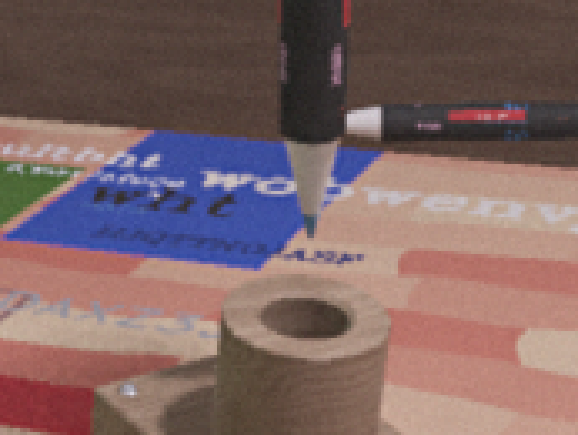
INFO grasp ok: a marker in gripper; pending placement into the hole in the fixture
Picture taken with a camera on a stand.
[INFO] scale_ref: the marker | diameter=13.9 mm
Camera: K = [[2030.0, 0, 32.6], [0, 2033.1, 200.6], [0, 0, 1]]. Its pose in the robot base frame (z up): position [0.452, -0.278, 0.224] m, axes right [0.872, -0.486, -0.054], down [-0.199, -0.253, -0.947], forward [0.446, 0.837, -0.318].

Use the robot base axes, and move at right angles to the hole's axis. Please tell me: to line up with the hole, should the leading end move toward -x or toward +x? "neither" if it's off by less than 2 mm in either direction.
-x

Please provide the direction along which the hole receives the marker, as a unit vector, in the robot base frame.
[0.00, 0.16, -0.99]

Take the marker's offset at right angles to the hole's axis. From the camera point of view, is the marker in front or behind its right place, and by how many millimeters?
Behind, 20.5 mm

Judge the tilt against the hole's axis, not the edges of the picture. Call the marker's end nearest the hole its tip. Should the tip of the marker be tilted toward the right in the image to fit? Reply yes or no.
no

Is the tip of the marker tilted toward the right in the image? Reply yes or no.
yes

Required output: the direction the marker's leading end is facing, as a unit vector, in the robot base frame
[0.10, 0.18, -0.98]

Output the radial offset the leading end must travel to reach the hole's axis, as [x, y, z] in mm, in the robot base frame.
[-12.5, -16.1, -2.5]

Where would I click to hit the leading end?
(310, 236)

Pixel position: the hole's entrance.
(305, 313)

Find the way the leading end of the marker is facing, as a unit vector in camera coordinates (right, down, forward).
[0.06, 0.86, 0.51]

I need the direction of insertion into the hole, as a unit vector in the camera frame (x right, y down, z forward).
[-0.02, 0.90, 0.44]

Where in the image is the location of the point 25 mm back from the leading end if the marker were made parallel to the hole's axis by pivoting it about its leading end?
(320, 128)

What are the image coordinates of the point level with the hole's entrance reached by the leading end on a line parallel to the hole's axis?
(307, 266)

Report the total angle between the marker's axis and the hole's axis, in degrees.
6.1°
